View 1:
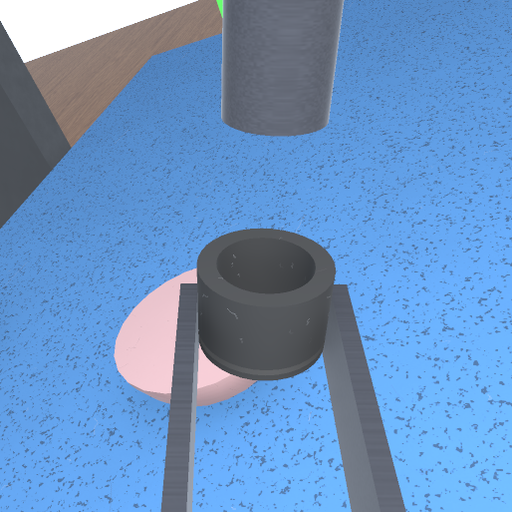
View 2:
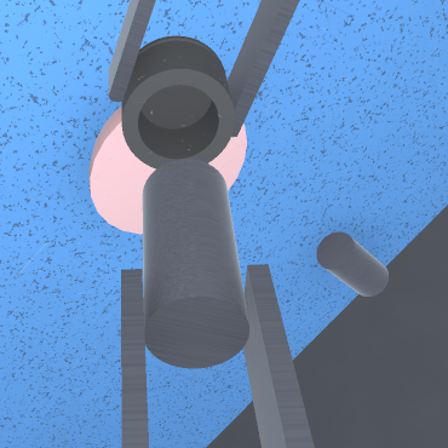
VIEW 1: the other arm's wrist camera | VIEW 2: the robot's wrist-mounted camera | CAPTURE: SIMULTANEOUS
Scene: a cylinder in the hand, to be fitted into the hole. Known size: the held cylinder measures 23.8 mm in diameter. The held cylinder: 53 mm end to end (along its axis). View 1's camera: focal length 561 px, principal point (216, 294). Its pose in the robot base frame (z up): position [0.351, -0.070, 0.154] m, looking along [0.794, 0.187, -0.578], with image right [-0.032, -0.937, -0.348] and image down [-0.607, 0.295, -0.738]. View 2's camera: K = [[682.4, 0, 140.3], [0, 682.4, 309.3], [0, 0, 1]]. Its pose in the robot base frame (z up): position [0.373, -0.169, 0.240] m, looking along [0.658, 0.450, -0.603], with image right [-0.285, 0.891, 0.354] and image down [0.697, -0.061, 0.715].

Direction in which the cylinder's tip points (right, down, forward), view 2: [0.00, -0.71, 0.71]
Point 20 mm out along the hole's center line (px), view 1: (270, 194)
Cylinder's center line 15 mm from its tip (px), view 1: (279, 44)
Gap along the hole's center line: 38.3 mm
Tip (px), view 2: (184, 195)
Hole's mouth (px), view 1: (265, 263)
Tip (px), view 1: (274, 117)
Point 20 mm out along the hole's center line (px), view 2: (182, 156)
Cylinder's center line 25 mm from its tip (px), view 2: (189, 253)
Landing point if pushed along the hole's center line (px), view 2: (177, 127)

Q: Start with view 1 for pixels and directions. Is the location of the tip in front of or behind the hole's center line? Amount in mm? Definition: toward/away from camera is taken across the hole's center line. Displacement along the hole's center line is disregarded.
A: 1.4 mm behind

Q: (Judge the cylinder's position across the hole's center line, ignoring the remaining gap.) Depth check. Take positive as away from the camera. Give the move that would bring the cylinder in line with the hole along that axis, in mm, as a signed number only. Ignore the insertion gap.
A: -1.4
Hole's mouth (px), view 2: (178, 123)
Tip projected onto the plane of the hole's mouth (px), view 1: (265, 260)
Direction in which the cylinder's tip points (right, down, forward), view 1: [-0.01, 0.81, 0.58]

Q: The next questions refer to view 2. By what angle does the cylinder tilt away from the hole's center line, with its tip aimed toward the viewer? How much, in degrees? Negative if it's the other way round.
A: 1

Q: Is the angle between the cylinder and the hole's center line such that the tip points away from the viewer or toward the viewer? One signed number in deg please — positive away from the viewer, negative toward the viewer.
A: -1
